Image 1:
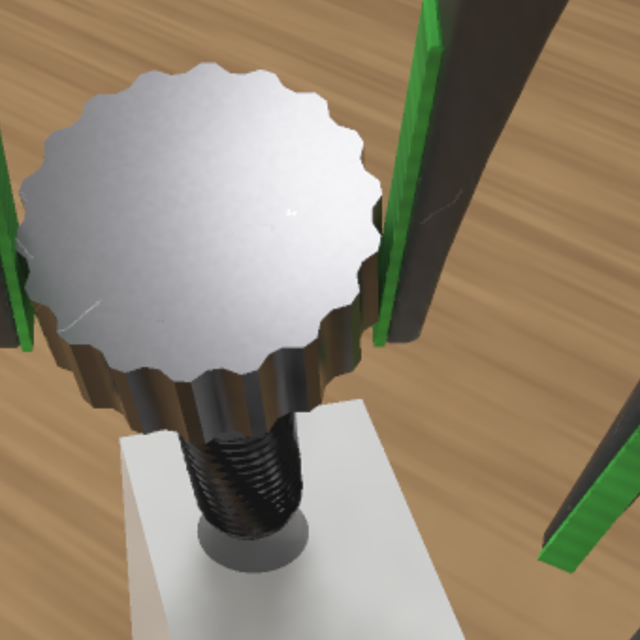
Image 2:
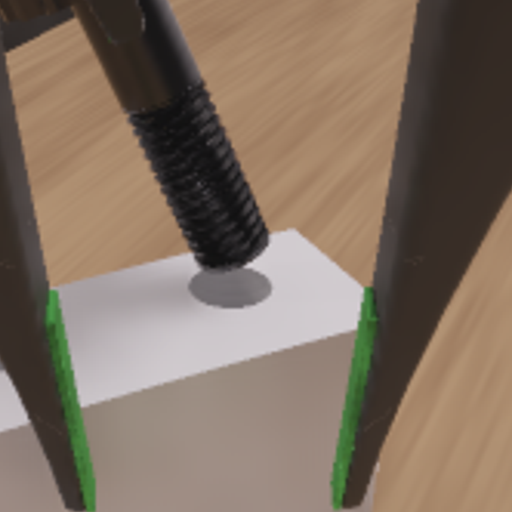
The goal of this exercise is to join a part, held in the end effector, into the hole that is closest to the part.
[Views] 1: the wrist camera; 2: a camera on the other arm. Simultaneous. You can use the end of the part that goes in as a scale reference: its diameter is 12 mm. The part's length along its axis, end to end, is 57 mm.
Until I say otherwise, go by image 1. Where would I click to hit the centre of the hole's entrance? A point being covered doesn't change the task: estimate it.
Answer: [253, 530]
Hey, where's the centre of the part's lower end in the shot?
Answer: [249, 491]
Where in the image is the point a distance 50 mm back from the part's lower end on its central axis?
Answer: [204, 259]
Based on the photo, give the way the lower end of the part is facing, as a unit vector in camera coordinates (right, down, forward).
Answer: [0.11, 0.44, 0.89]
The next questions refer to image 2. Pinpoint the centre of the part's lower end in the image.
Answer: [234, 251]
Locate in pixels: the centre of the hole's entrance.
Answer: [230, 286]
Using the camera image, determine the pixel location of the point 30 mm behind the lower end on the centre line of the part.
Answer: [152, 71]
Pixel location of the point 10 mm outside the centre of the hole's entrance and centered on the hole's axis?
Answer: [231, 226]
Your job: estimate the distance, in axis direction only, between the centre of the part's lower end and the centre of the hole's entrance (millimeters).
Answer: 5.7 mm
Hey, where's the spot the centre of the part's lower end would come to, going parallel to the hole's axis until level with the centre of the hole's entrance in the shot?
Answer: [233, 284]
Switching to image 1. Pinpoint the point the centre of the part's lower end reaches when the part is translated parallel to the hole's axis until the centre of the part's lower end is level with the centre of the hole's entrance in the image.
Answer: [249, 526]
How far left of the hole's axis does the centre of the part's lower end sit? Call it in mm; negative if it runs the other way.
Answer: 0.4
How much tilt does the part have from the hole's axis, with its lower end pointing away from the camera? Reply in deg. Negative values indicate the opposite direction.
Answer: 22
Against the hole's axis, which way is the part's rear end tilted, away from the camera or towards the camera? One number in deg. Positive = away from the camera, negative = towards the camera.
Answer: -22
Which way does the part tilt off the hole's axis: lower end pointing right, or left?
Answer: Right
